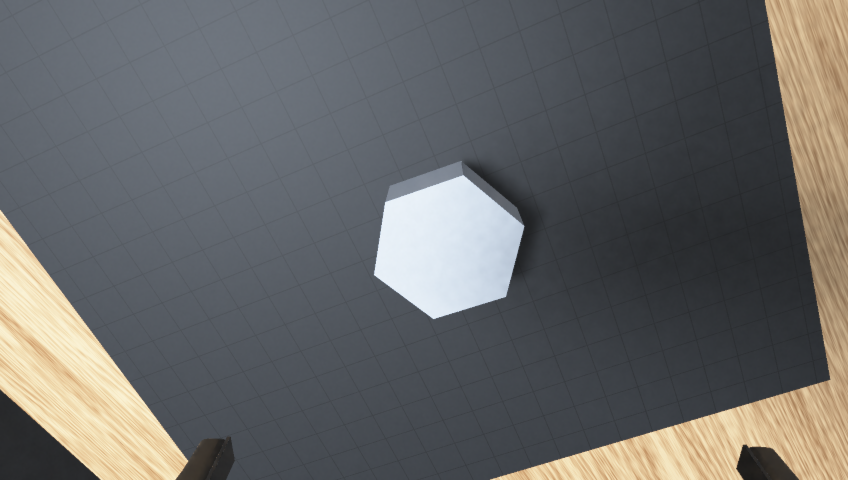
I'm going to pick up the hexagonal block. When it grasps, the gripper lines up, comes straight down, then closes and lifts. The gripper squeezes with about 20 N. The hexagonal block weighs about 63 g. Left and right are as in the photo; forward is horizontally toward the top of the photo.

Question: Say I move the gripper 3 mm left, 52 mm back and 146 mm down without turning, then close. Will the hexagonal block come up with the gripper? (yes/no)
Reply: no

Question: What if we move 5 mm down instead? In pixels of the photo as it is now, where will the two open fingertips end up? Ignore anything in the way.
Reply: (240, 431) and (727, 439)
